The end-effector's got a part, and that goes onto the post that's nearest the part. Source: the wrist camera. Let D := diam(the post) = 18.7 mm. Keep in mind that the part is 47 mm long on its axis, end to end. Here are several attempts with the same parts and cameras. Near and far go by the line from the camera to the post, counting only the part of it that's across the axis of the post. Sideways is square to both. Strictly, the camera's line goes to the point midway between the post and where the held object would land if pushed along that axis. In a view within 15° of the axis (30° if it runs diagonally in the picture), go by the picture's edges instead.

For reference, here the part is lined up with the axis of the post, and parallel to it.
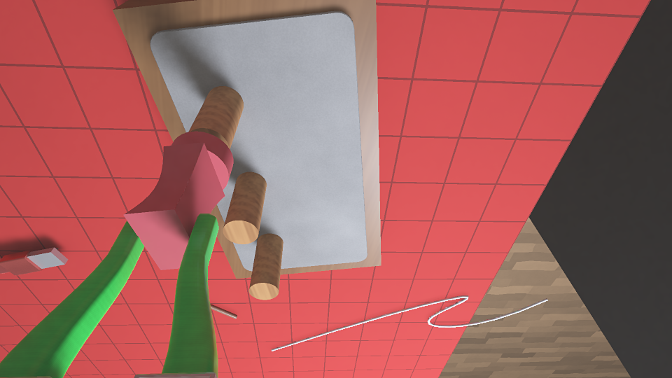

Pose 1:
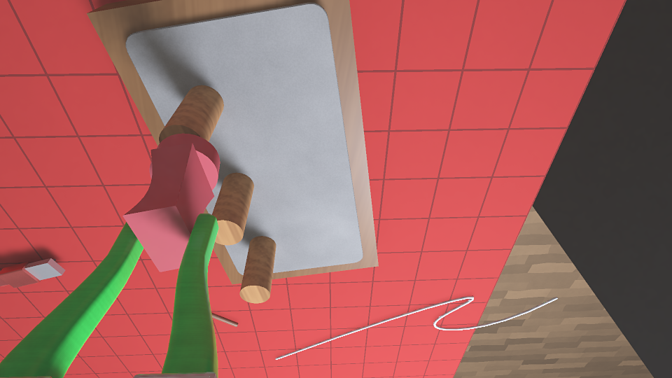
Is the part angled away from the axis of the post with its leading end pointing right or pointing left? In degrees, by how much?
left, 6 degrees
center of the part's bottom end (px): (188,159)
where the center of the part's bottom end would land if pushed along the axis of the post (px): (193,149)
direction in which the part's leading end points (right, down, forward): [-0.17, -0.62, 0.77]

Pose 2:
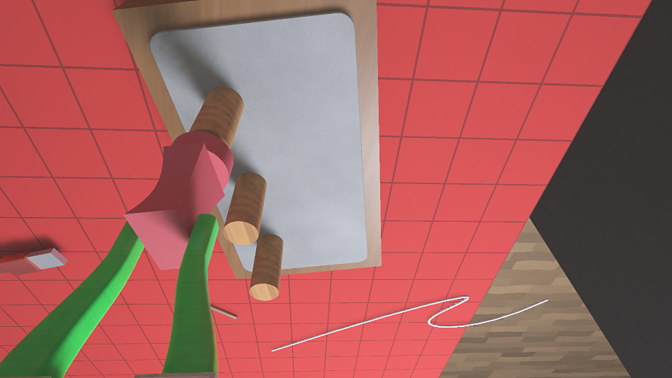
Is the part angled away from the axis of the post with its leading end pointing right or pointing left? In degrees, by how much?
0 degrees
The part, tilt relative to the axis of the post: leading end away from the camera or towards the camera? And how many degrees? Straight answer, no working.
0 degrees
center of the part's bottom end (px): (202,157)
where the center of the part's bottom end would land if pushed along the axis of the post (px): (206,147)
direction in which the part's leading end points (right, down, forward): [-0.04, -0.65, 0.76]
